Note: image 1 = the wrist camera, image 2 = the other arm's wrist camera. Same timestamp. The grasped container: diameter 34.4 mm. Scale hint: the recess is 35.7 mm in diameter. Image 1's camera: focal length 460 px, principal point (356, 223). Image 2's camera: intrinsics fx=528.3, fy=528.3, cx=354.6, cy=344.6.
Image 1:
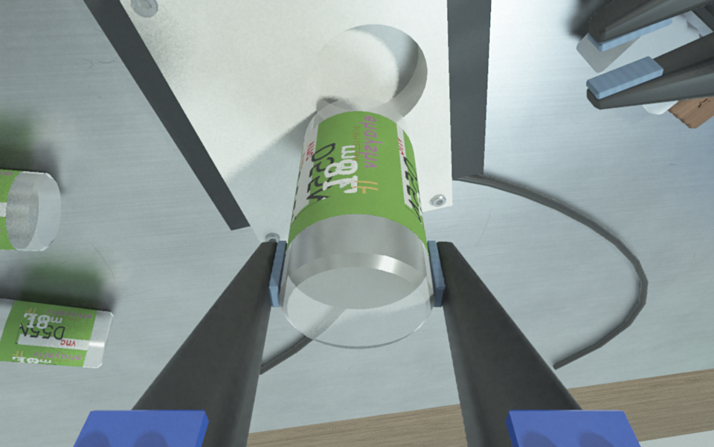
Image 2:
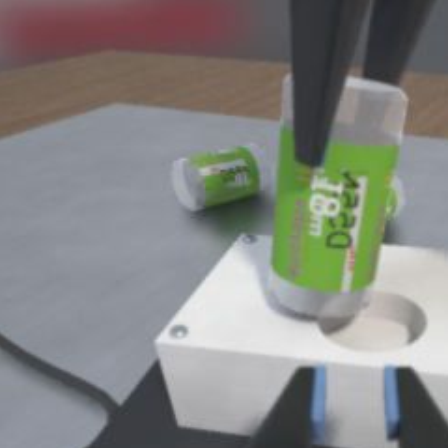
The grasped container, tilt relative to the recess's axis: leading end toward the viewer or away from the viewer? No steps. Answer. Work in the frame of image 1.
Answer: Away
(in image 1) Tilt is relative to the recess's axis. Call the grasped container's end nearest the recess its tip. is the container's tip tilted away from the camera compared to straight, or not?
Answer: yes
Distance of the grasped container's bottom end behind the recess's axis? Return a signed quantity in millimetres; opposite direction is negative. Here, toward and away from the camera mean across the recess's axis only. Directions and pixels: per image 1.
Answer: 18.5
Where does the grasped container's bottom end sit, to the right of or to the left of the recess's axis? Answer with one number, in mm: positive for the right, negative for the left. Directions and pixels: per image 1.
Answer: -7.4
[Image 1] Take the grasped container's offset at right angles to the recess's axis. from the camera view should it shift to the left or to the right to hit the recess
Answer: to the right
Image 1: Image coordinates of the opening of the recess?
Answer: (368, 83)
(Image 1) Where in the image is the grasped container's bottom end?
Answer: (358, 142)
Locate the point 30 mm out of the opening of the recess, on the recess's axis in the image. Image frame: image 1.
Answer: (386, 150)
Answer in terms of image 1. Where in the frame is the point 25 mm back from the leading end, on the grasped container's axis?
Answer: (357, 192)
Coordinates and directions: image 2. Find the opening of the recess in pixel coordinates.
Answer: (372, 319)
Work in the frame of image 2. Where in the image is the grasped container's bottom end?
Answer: (320, 295)
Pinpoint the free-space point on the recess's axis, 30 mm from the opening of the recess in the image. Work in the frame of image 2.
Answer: (373, 233)
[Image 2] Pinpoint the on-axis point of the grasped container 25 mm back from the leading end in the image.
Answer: (329, 223)
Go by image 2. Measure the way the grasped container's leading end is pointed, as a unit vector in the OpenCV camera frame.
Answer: [-0.15, 0.85, 0.51]
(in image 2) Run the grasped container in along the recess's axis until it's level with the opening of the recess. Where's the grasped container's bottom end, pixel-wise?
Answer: (320, 302)
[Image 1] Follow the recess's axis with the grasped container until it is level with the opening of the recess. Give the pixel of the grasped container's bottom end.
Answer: (356, 137)
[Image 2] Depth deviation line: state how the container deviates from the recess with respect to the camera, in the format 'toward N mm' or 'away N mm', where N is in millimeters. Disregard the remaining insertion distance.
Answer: away 10.4 mm
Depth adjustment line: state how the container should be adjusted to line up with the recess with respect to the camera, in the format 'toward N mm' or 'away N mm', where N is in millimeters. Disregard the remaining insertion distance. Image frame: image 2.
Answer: toward 10.4 mm
